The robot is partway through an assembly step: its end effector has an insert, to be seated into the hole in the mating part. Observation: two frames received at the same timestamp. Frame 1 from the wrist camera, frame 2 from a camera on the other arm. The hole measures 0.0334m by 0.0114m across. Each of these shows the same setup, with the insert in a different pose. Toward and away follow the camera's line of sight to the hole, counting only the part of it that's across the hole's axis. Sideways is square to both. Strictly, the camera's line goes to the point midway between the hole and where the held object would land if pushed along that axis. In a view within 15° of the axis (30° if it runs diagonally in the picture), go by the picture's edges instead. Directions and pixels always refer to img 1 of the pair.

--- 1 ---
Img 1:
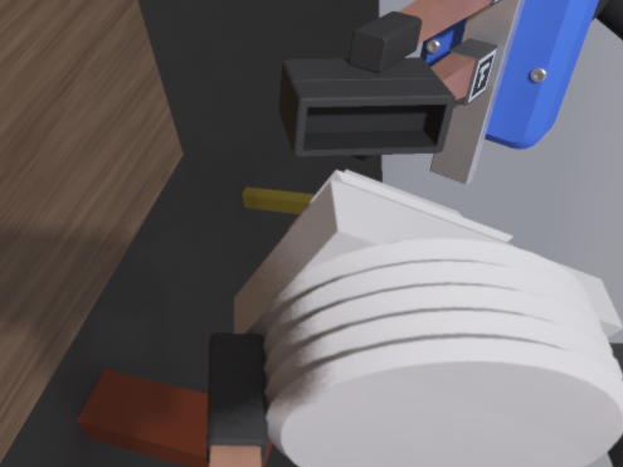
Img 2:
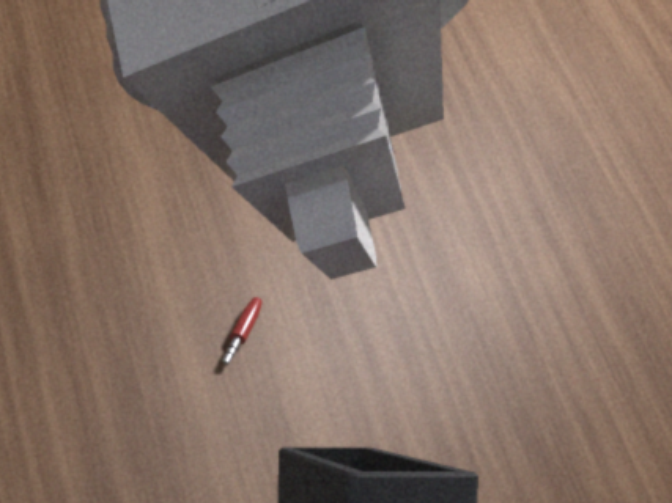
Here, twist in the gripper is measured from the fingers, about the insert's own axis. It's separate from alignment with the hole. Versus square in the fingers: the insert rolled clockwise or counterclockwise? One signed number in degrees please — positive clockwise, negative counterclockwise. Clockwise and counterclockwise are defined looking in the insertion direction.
23
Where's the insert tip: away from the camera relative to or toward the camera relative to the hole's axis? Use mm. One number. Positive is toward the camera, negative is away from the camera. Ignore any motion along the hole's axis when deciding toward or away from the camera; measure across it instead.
-0.7
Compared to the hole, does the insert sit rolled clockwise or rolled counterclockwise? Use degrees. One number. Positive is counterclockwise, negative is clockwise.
-23
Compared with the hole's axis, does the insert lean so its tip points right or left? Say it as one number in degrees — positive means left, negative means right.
-11
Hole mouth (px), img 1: (374, 127)
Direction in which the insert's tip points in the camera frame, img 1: [0.01, -0.75, 0.66]

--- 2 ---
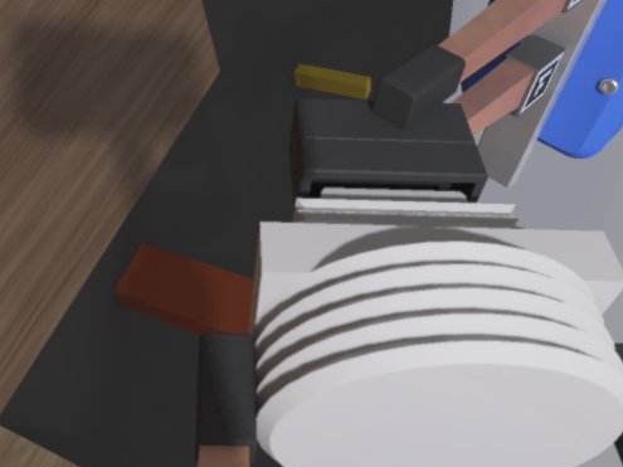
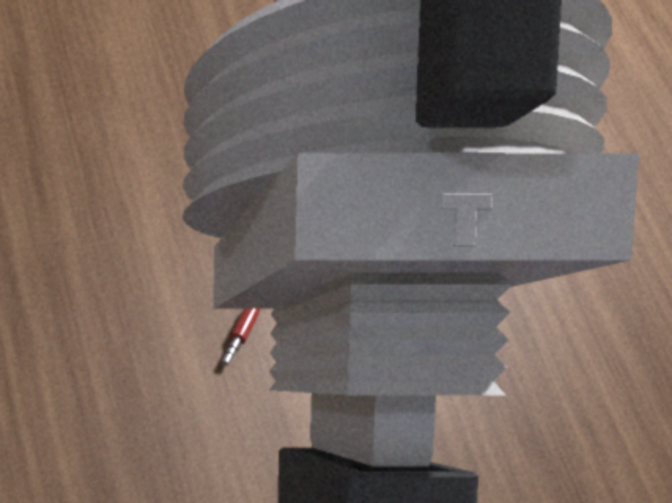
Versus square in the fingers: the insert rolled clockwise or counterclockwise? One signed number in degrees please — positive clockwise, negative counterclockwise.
0
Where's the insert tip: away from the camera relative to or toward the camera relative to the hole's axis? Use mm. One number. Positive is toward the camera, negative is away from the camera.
0.0
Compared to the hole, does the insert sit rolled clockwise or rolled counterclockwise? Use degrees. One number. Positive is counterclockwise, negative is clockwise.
0
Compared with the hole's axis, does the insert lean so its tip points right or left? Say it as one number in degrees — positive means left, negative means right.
0
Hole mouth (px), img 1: (388, 200)
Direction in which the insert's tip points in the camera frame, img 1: [0.01, -0.75, 0.66]

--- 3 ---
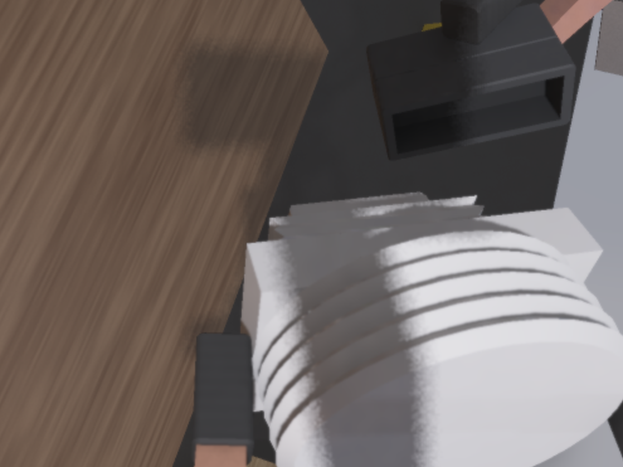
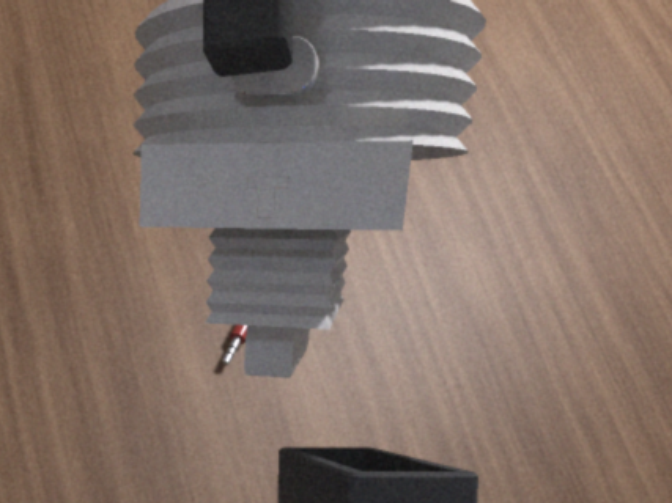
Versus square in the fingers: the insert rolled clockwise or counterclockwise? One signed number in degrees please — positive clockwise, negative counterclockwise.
0
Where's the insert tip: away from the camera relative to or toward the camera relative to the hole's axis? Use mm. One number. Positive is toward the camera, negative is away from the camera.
-3.1
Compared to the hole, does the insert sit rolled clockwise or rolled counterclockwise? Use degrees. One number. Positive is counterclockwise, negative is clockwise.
-19
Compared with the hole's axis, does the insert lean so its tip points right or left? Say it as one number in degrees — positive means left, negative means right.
12
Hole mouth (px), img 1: (476, 117)
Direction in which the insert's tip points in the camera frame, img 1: [-0.18, -0.69, 0.70]

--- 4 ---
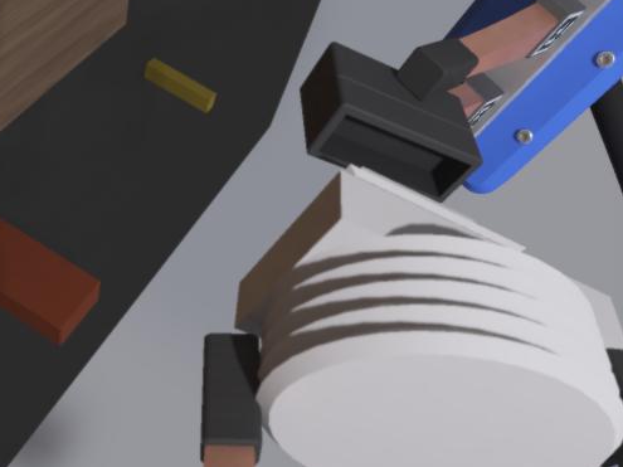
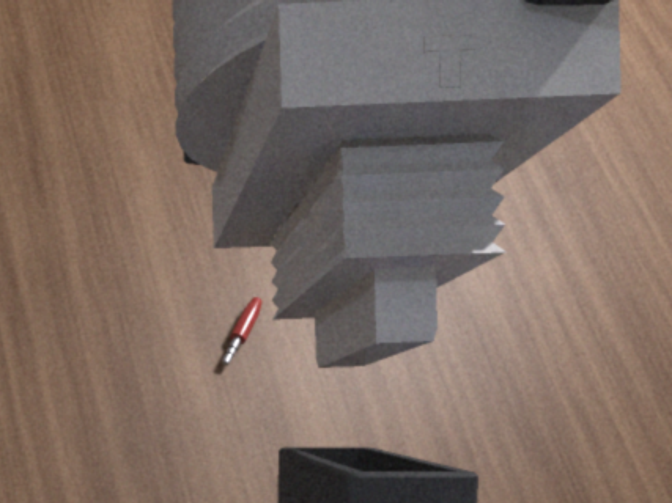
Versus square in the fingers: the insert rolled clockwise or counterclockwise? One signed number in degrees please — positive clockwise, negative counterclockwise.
25
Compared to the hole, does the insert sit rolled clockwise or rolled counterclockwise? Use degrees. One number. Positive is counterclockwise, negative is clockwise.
-1
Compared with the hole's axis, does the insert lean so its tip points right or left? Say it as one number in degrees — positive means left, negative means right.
-5
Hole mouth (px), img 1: (395, 158)
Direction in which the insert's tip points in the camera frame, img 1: [0.11, -0.74, 0.66]

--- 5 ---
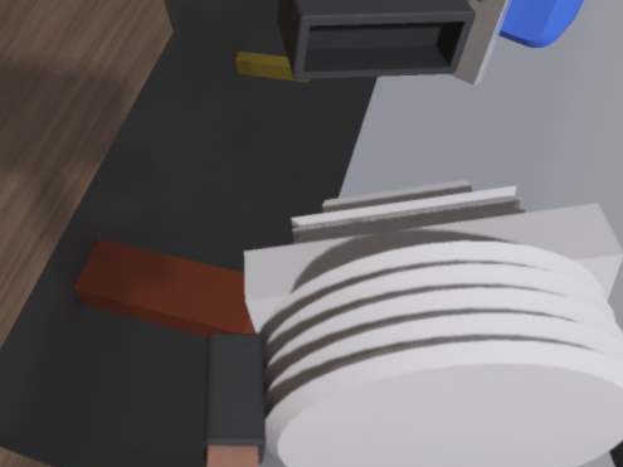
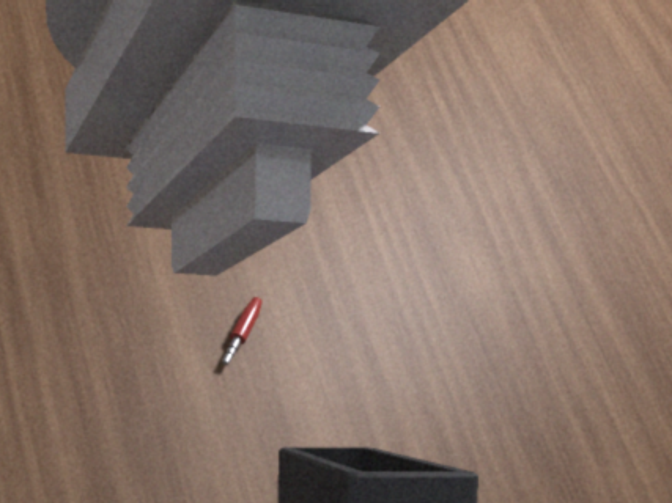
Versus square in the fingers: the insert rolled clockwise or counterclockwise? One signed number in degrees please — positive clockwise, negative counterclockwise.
-14
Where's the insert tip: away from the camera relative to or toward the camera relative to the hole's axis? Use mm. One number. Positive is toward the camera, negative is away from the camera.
-15.7
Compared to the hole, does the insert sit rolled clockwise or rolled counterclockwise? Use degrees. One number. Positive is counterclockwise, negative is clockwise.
14
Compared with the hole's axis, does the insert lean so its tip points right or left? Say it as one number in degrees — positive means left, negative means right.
-5
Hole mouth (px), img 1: (382, 47)
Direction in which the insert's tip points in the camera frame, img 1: [0.01, -0.75, 0.66]
